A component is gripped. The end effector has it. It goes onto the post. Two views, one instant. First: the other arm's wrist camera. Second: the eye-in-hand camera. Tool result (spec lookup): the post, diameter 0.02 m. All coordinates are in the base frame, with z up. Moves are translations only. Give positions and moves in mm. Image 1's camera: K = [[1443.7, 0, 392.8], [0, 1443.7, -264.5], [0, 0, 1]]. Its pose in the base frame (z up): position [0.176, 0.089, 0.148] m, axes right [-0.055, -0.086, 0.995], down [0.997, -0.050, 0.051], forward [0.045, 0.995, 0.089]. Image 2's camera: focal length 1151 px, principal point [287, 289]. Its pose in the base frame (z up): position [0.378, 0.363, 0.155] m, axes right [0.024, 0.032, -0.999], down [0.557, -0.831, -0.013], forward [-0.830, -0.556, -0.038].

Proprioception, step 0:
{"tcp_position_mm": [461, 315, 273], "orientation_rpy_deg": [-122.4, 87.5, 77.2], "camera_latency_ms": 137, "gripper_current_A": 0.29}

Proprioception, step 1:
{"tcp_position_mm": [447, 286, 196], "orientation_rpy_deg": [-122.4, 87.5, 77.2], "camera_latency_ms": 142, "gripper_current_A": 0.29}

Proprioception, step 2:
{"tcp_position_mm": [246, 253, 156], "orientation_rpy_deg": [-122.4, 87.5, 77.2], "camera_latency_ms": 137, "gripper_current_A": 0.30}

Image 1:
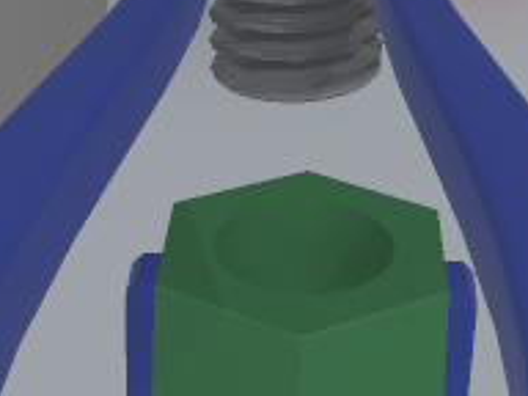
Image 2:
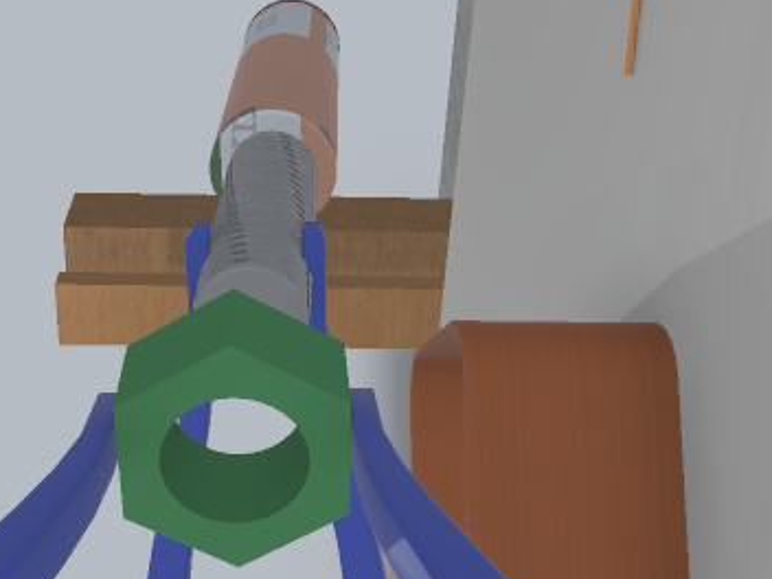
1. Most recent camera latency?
137 ms

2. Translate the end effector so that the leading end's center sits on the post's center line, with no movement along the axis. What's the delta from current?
[0, 2, 0]
